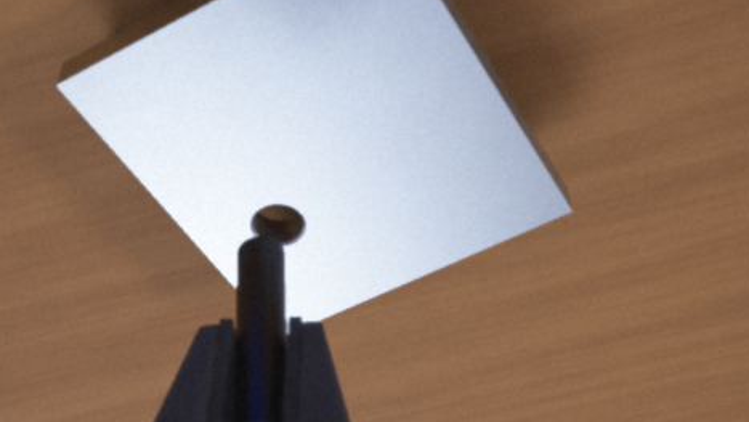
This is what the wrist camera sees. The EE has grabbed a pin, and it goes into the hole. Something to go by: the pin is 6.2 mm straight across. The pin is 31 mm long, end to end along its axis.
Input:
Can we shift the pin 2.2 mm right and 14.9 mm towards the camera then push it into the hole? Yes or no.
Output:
No. That move goes the wrong way. Tilt the pin's rear end 2 deg left, pivoting on its leading end. Shift the pin 2.2 mm right and 14.9 mm away from the camera. Then slide it straight in.
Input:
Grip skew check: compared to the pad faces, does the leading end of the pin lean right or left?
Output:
left
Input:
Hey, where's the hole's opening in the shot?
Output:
(278, 225)
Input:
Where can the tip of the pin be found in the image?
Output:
(261, 253)
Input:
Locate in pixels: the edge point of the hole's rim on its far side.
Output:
(277, 244)
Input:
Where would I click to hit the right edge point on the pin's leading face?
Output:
(285, 254)
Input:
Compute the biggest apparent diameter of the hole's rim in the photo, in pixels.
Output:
51 px
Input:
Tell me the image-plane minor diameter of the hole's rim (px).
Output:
39 px
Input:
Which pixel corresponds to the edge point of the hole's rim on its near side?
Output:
(279, 206)
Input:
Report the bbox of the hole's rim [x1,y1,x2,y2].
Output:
[252, 206, 303, 244]
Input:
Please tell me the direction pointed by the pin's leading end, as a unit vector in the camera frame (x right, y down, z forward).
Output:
[-0.05, -0.67, 0.74]
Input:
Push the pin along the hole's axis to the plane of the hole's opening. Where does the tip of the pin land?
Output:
(267, 145)
